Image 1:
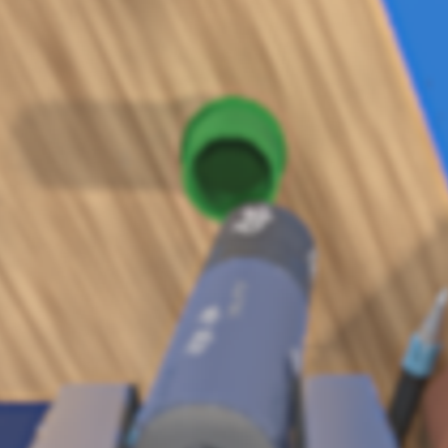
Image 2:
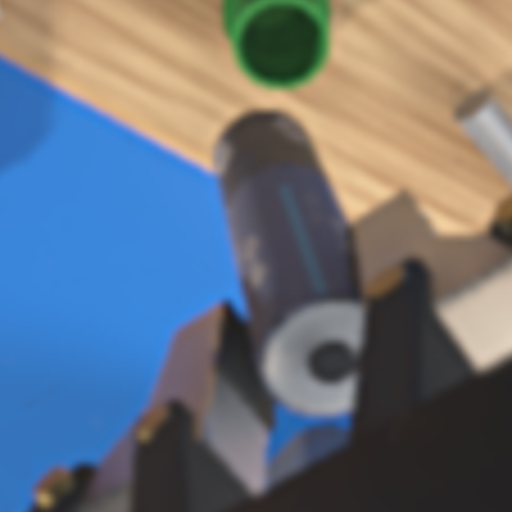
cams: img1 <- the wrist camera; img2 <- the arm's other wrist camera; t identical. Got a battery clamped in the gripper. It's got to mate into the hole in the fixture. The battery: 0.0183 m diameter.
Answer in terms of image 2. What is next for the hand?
Swing the battery's tail end 5.3 deg to the left and 3.1 deg further from the camera, pivoting on its leading end. Move the battery 6.5 mm to the right and 3.2 mm nearer to the camera. Then slide it straight in.
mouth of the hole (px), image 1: (231, 177)
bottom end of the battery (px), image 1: (265, 252)
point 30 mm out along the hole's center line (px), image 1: (226, 224)
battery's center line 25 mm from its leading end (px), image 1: (247, 314)
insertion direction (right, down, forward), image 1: [-0.02, -0.40, 0.92]
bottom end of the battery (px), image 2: (263, 155)
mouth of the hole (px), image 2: (281, 44)
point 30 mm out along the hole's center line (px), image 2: (291, 101)
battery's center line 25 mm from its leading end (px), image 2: (284, 217)
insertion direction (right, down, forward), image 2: [-0.08, -0.55, 0.83]
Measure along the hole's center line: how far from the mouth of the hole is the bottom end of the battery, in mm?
Can't tell exactly at this size: probably 33 to 56 mm. A closer look would help.
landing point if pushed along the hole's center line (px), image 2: (253, 62)
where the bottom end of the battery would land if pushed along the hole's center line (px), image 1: (264, 177)
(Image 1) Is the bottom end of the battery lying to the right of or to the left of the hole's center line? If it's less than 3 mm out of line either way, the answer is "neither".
right
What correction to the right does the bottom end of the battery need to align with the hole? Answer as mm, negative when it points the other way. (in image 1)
-7.2
